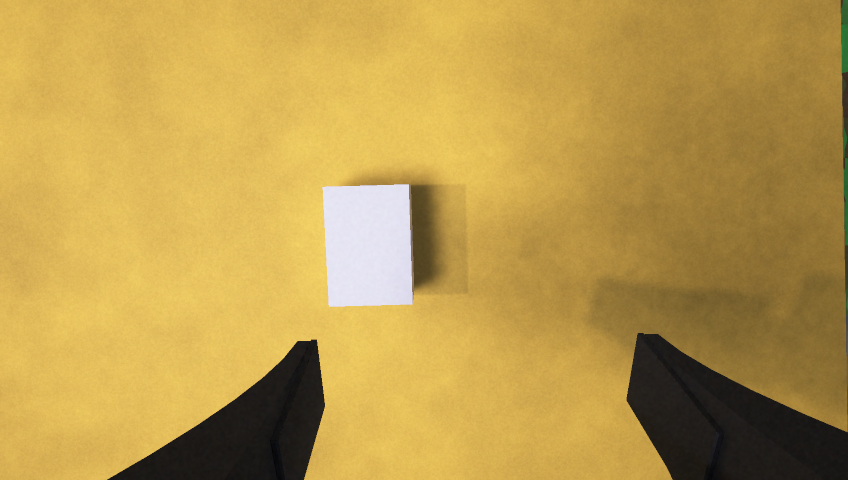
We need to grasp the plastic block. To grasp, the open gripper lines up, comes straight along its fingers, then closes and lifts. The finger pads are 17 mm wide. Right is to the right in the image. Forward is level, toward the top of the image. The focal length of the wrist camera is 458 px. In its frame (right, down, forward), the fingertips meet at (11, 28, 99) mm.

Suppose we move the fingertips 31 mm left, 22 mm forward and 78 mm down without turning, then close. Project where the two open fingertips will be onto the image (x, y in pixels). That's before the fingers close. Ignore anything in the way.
(286, 237) and (461, 234)

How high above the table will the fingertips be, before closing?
16 mm

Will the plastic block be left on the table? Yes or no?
No
